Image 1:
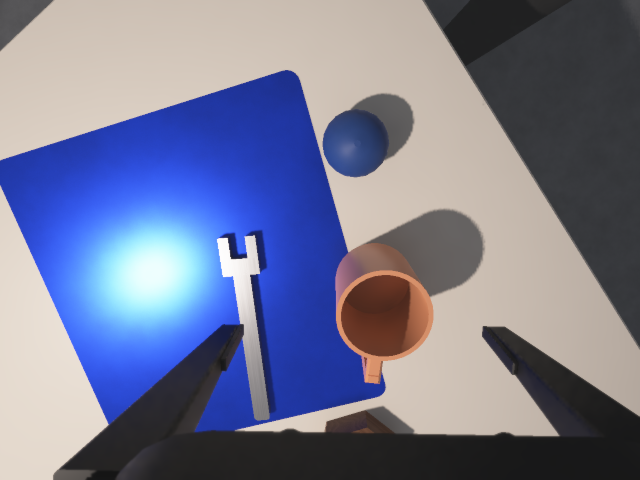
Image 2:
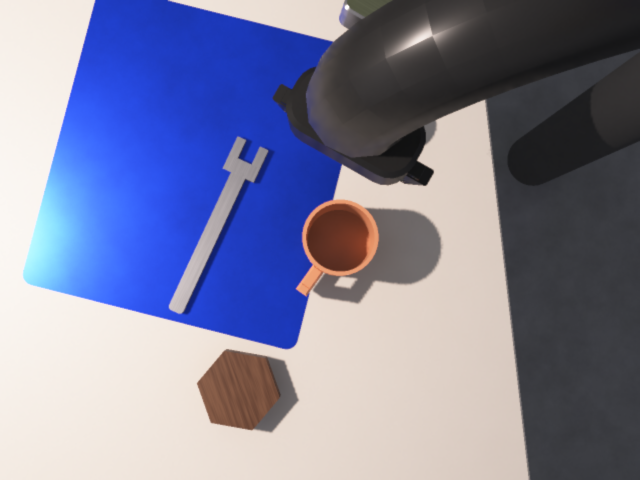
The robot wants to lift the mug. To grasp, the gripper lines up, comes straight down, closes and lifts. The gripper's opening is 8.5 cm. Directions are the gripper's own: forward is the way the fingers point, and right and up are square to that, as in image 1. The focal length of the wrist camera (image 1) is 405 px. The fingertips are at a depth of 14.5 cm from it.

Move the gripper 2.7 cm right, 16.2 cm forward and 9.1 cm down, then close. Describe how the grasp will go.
It's held firmly, and lifts cleanly.
